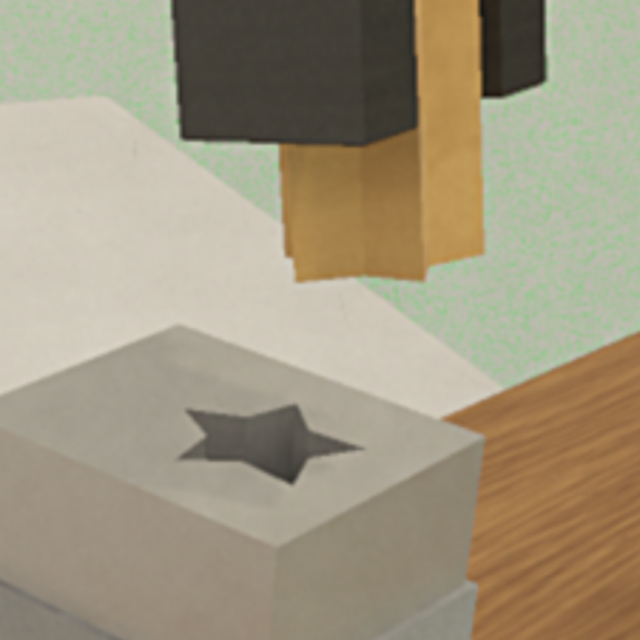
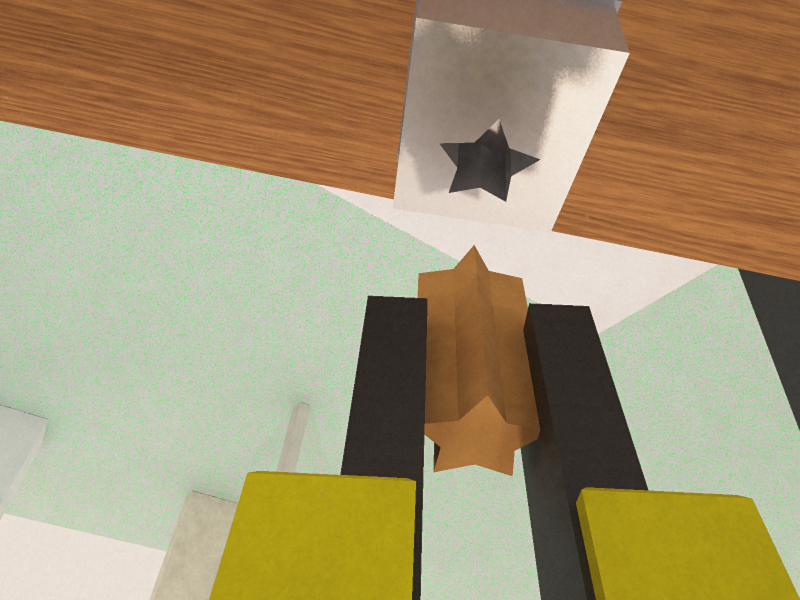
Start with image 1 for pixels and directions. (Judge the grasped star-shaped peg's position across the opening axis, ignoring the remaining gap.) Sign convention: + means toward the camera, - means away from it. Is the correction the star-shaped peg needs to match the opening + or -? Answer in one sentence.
The correction is -.
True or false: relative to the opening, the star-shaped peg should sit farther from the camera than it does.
True
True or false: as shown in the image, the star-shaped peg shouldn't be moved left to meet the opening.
False
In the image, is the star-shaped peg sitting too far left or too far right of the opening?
Right
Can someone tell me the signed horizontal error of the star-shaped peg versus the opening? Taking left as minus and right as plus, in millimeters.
+10.6 mm
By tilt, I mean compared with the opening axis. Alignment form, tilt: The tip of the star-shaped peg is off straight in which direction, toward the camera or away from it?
The tip is off straight by 8° toward the camera.
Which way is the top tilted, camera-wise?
Away from the camera.
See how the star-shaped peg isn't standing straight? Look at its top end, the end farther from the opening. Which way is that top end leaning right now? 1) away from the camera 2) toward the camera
1
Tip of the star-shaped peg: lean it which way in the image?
Left
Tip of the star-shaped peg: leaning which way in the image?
Right
